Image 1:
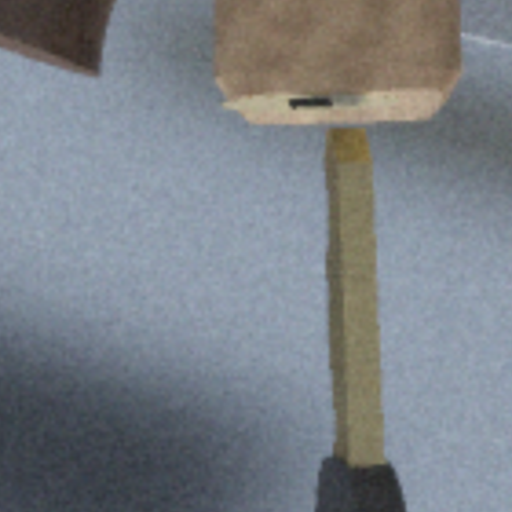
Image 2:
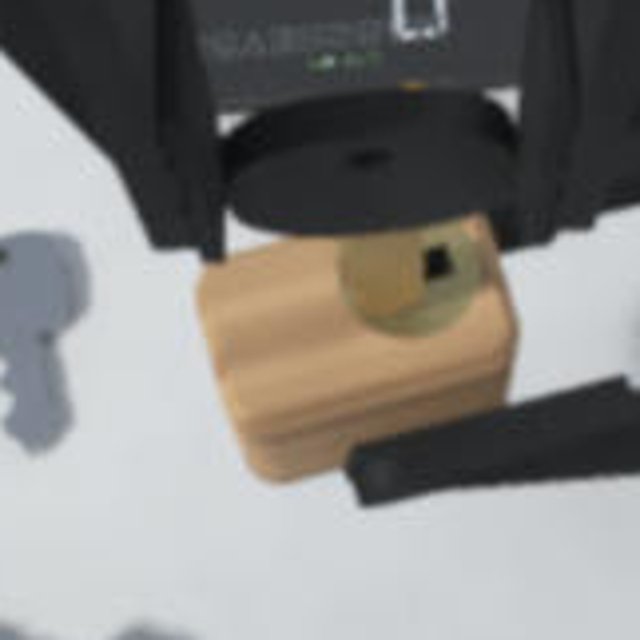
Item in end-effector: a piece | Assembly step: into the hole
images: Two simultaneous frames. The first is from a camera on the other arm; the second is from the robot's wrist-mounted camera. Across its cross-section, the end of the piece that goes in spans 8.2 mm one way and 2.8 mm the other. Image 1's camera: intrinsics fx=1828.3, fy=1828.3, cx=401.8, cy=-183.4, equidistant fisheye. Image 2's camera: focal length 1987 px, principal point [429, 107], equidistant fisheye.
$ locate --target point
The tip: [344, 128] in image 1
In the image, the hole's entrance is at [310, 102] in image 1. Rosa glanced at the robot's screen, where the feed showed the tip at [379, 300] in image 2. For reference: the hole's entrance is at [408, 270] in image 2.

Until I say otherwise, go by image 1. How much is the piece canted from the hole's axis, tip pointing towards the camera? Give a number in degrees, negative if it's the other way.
0.3
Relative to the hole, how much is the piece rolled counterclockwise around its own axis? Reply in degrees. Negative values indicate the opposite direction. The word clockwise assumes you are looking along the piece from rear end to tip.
-10.4
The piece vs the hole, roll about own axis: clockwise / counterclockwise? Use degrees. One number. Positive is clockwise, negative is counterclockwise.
10.4
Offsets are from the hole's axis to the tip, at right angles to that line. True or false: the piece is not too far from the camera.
False
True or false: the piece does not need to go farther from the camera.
True
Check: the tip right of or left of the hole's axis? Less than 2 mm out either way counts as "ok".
right
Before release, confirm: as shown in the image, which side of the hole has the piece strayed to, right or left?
Right
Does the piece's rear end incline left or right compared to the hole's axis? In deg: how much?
0.3 deg right
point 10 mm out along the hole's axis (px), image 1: [314, 228]
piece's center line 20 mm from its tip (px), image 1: [354, 374]
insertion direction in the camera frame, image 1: [-0.04, -0.97, 0.25]
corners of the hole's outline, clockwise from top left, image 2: [360, 266], [446, 242], [456, 273], [370, 298]
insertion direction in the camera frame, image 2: [-0.01, 0.37, 0.93]
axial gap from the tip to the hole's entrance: 2 mm
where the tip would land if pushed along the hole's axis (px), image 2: [379, 305]
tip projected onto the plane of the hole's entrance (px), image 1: [343, 106]
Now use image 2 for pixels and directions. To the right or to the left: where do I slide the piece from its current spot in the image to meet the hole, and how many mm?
To the right, 3 mm
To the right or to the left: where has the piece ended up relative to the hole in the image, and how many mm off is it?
To the left, 3 mm
